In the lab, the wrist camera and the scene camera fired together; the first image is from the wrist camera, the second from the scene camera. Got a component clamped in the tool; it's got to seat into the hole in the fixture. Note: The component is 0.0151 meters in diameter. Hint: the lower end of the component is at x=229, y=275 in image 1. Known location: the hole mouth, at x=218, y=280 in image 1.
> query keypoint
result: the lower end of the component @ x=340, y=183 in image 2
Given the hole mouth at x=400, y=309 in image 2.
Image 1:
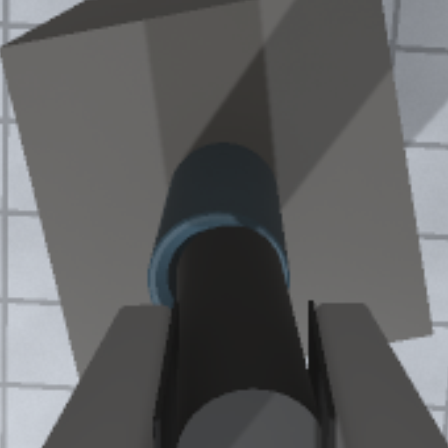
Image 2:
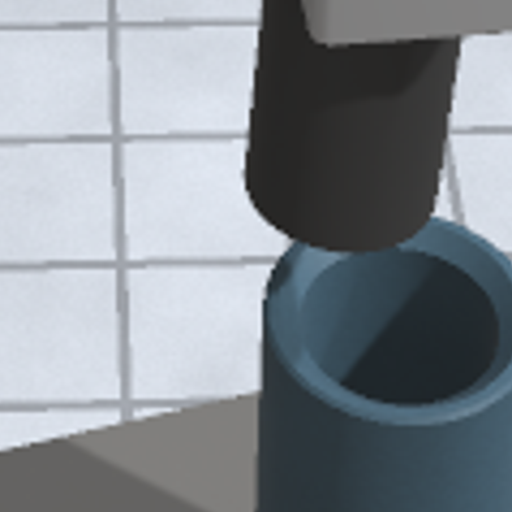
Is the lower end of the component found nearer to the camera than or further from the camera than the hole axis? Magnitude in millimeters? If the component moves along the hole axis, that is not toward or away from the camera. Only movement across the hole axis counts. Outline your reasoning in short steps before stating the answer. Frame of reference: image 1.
Image 1: tip at x=229, y=275, hole at x=218, y=280
Image 2: tip at x=340, y=183, hole at x=400, y=309
Let g be the gap along the axis, d the offset away from image 1's camera, and s the offset to the right in image 1
s ≈ 1.6 mm
In image 1 it looks -0.9 mm out along the axis: 0.32 g + 0.95 d - 0.01 s = -0.9
In image 2 it looks 8.8 mm out along the axis: 0.67 g + 0.14 d + 0.73 s = 8.8
Solving: g = 12.5 mm, d = -5.1 mm
Final answer: nearer, 5.1 mm

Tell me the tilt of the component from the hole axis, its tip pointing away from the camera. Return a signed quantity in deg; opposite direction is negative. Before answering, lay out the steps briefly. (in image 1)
Tip at x=229, y=275
30 mm back along its center line: x=241, y=372
If it were straight, that would be at x=227, y=356
The difference has a component of 15.4 px further from the camera
At about 8.06 px/mm, that's 15.4 / 8.06 = 1.9 mm
Its tail end leans asin(1.9 / 30) = 4° that way, so its tip points nearer to the camera
Final answer: -4

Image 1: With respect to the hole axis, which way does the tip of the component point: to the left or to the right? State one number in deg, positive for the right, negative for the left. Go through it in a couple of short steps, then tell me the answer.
Tip at x=229, y=275
30 mm back along its center line: x=241, y=372
If it were straight, that would be at x=227, y=356
The difference has a component of 14.5 px to the right
At about 8.65 px/mm, that's 14.5 / 8.65 = 1.7 mm
Its tail end leans asin(1.7 / 30) = 3° that way, so its tip points to the left
Final answer: -3
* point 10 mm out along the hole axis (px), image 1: x=217, y=302
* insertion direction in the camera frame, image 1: [0.00, -0.25, 0.97]
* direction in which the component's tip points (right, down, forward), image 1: [-0.06, -0.32, 0.95]
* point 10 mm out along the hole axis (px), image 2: x=407, y=220
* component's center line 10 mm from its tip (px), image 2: x=353, y=83
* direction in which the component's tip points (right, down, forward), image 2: [-0.05, 0.86, 0.50]
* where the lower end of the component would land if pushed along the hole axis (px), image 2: x=333, y=296
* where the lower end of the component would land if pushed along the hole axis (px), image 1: x=230, y=249
